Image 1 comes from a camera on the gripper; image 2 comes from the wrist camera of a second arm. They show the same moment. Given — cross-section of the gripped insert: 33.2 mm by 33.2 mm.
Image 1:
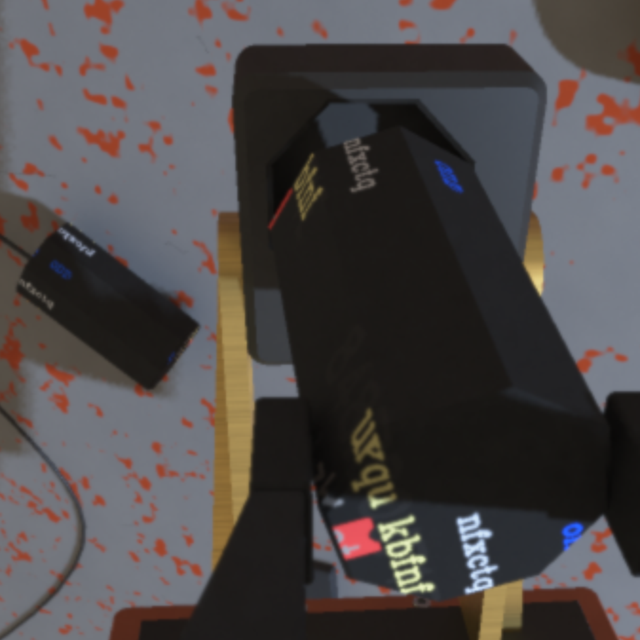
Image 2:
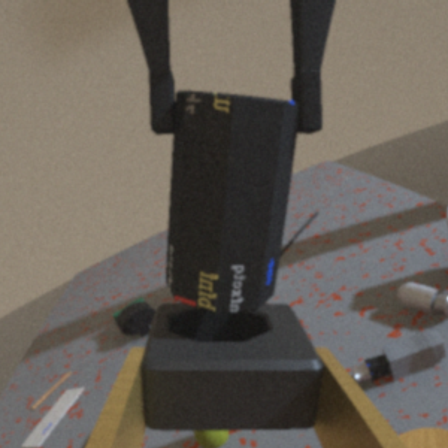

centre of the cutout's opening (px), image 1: x=370, y=205
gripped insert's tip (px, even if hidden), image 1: x=377, y=229
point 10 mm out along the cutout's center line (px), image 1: x=375, y=228
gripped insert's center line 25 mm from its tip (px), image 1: x=407, y=319
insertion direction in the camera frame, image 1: [-0.07, -0.60, 0.79]
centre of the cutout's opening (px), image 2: x=218, y=321
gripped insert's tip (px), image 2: x=219, y=290
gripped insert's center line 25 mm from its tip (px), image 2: x=226, y=216
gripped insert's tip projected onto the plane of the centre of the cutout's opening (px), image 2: x=218, y=321
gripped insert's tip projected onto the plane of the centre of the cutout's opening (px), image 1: x=370, y=205
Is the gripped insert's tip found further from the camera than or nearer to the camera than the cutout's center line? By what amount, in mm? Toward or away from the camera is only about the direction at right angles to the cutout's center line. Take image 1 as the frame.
0.0 mm
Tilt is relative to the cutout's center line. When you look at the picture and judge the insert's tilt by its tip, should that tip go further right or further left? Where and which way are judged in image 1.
The tip should go further right.
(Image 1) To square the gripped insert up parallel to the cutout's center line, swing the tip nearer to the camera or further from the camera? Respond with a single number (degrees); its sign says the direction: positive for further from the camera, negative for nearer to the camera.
9
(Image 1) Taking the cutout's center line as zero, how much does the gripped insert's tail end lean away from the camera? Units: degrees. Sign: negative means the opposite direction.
9
